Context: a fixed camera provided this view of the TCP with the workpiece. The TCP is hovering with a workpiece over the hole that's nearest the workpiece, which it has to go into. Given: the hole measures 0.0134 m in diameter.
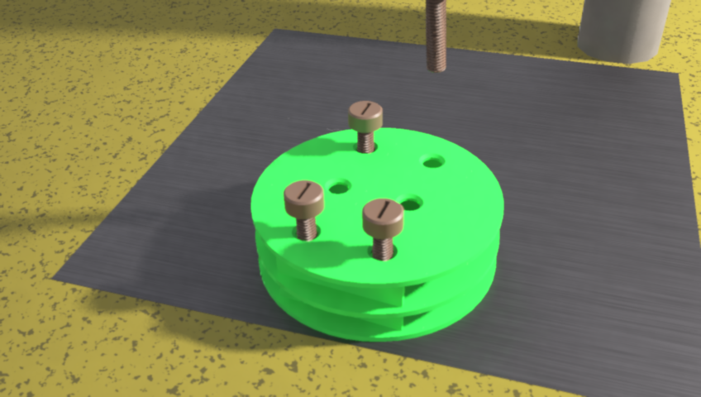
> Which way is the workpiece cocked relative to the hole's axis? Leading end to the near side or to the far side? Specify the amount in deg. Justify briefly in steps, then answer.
Leading end at (436, 67)
30 mm back along its center line: (435, 24)
If it were straight, that would be at (438, 20)
The difference has a component of 2.8 px to the near side
At about 0.73 px/mm, that's 2.8 / 0.73 = 3.8 mm
Its rear end leans asin(3.8 / 30) = 7° that way, so its leading end points to the far side
=> 7 deg to the far side

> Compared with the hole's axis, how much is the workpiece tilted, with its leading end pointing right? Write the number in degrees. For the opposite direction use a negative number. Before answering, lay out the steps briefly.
Leading end at (436, 67)
30 mm back along its center line: (435, 24)
If it were straight, that would be at (438, 20)
The difference has a component of 2.7 px left
At about 1.74 px/mm, that's 2.7 / 1.74 = 1.6 mm
Its rear end leans asin(1.6 / 30) = 3° that way, so its leading end points right
=> 3
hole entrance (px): (432, 160)
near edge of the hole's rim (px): (432, 166)
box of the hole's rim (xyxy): [422, 155, 442, 166]
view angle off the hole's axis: 55 deg
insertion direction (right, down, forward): [0.02, 0.79, 0.62]
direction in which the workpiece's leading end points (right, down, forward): [0.09, 0.71, 0.70]
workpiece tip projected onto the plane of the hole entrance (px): (431, 159)
